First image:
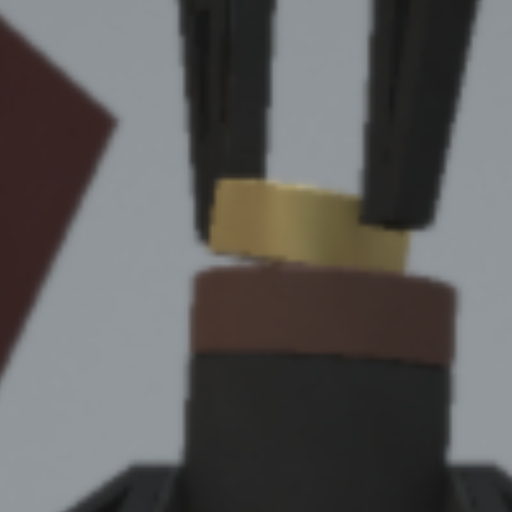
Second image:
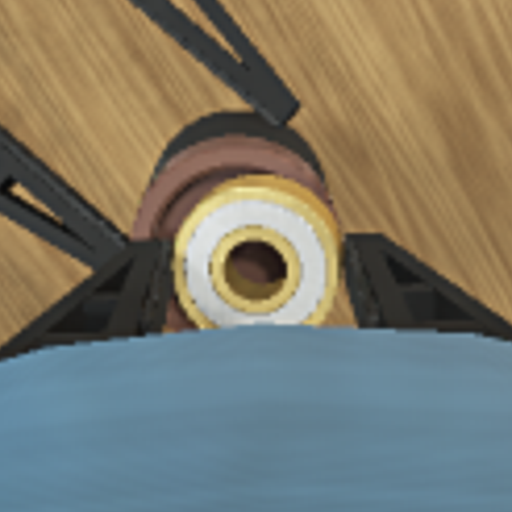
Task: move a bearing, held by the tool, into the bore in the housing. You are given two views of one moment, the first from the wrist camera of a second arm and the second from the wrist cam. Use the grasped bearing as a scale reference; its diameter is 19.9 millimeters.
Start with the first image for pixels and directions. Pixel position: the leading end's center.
(305, 267)

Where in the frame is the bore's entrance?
(325, 282)

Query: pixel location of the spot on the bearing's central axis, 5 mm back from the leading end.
(313, 217)

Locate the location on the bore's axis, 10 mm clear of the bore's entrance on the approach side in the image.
(331, 180)

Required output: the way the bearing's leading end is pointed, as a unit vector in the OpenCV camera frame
[-0.15, 0.98, 0.11]

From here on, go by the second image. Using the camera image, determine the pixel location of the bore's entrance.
(236, 251)

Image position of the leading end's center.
(262, 254)

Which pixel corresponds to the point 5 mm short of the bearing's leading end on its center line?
(257, 265)

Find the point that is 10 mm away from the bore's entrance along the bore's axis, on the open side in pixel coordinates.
(235, 273)

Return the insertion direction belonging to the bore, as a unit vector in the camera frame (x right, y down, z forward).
[-0.01, -0.26, 0.96]

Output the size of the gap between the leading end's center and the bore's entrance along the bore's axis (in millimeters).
2

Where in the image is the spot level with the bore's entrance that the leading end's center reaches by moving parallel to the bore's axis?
(261, 251)

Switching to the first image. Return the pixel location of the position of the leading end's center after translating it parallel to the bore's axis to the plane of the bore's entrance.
(304, 284)

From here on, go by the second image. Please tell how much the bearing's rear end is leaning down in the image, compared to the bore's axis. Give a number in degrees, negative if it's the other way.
1

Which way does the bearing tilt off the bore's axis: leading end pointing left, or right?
Right
